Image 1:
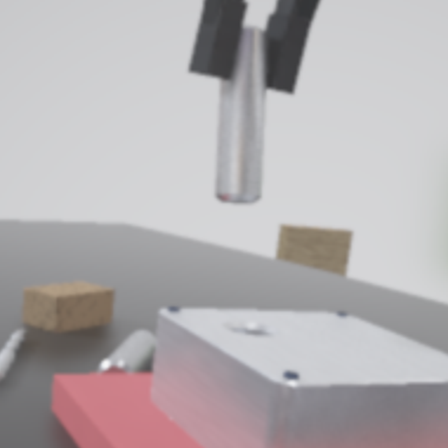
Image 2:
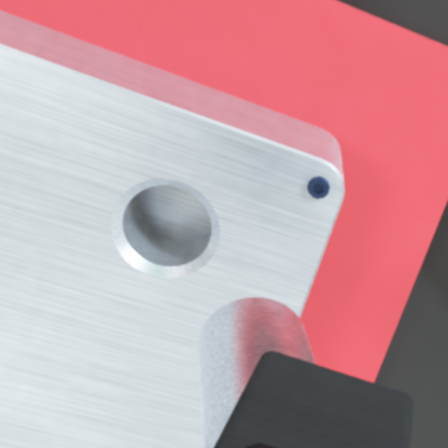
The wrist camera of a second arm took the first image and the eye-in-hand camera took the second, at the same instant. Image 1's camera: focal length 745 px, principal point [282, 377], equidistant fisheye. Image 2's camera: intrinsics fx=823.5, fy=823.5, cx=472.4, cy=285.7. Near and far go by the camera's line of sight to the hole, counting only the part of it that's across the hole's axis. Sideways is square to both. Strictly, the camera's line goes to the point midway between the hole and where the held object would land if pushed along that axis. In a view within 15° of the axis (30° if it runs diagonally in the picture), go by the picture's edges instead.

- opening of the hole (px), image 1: [252, 328]
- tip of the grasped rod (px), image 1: [237, 202]
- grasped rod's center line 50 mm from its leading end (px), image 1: [244, 64]
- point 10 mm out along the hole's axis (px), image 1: [256, 299]
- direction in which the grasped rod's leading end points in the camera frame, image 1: [-0.04, 0.99, 0.14]
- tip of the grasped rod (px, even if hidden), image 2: [252, 340]
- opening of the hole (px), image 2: [166, 229]
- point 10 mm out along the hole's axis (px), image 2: [156, 245]
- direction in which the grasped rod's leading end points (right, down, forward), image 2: [-0.32, -0.38, 0.87]
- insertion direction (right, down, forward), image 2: [-0.17, -0.36, 0.92]
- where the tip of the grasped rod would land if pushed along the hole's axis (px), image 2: [267, 255]
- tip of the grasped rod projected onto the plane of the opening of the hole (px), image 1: [222, 315]
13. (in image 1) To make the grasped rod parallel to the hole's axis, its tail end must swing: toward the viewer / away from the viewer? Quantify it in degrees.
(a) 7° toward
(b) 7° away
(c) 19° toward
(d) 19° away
a
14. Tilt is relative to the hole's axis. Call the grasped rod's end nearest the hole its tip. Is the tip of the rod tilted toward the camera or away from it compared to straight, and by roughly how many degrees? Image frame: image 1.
Toward the camera, 7°
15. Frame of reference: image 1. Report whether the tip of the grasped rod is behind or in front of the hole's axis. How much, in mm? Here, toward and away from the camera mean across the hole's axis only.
behind, 17 mm
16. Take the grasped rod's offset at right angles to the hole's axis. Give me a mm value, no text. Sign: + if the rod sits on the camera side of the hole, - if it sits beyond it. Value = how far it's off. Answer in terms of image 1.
-17
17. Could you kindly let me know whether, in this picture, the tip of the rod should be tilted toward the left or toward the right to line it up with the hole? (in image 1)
The tip should be tilted toward the left.
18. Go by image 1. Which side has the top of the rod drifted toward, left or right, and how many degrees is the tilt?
Left, 6°
